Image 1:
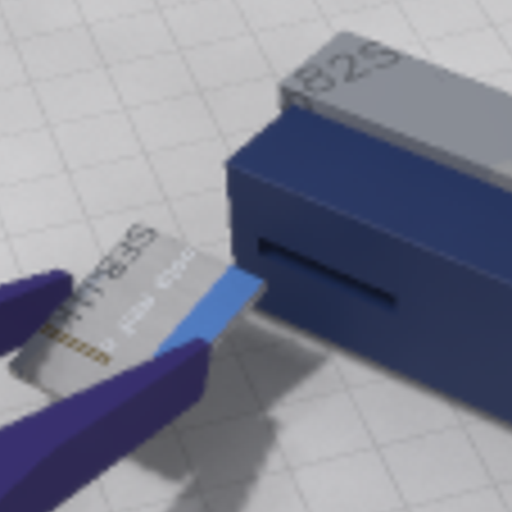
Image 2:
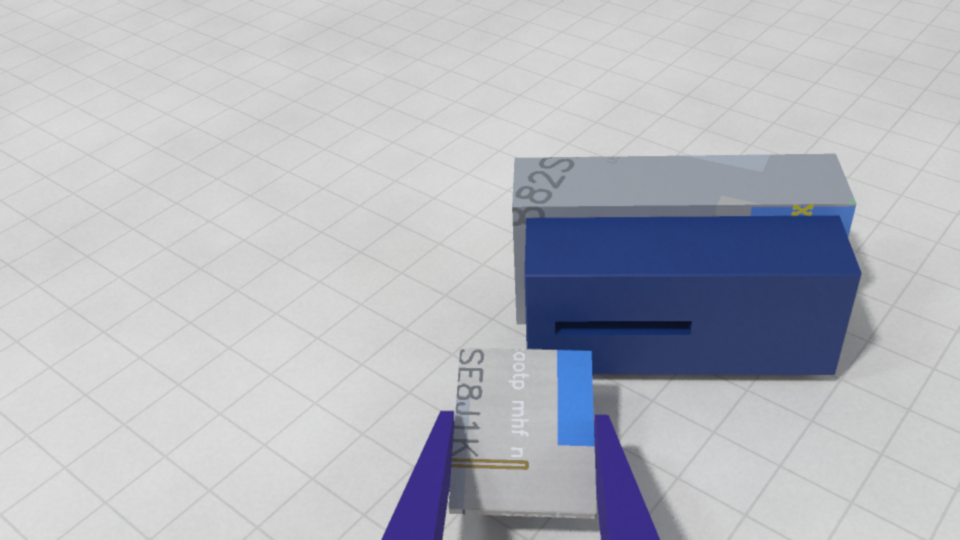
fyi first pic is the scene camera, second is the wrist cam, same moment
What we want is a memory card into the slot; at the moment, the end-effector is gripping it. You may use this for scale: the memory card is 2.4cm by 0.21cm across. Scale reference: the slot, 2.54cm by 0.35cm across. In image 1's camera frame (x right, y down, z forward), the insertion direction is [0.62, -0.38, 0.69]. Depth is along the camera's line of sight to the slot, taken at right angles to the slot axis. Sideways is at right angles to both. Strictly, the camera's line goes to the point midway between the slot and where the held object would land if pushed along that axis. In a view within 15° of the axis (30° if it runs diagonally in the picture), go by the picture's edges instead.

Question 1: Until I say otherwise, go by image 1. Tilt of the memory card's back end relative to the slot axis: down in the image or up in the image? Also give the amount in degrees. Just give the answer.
Down, 6°
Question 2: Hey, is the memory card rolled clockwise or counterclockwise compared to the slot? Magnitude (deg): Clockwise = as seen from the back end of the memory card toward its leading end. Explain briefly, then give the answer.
Across its leading end, its midline runs from (139, 224) to (265, 285)
Matched to the slot, that would run from (140, 226) to (265, 283)
So it's rolled about 2° clockwise
So: Clockwise, 2°
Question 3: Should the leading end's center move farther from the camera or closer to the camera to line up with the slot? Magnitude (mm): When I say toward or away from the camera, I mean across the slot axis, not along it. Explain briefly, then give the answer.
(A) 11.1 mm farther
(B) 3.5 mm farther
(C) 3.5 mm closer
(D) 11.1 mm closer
Image 1: leading end at (201, 254), slot at (325, 275)
Image 2: leading end at (525, 352), slot at (622, 328)
Let g be the gap along the axis, d the offset away from image 1's camera, and s the offset downward in image 1
s ≈ -14.3 mm
In image 1 it looks 12.0 mm out along the axis: 0.79 g + 0.61 d + 0.01 s = 12.0
In image 2 it looks -18.0 mm across the axis (right is positive): -0.71 d + 0.71 s = -18.0
Solving: g = 6.8 mm, d = 11.1 mm
So: D
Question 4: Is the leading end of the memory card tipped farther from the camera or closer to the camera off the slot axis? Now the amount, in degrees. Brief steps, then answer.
If it were straight, the memory card would be seen about 54° from end-on
It's seen about 62° from end-on
Its back end leans 62 - 54 = 8° farther from the camera, so its leading end points closer to the camera
So: Closer, 8°
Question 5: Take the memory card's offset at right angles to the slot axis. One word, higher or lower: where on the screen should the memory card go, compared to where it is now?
lower
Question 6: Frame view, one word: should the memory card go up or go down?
down
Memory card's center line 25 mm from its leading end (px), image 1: (99, 369)
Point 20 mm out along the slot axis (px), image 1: (244, 349)
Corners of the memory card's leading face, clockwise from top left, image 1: (138, 220), (264, 280), (266, 289), (140, 229)
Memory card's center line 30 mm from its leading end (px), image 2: (522, 502)
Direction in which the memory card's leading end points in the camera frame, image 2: [0.05, -0.77, 0.64]
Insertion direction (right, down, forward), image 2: [0.05, -0.64, 0.77]
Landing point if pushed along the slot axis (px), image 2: (526, 326)
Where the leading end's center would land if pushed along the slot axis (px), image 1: (229, 230)
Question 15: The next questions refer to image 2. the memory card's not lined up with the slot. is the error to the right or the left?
to the left
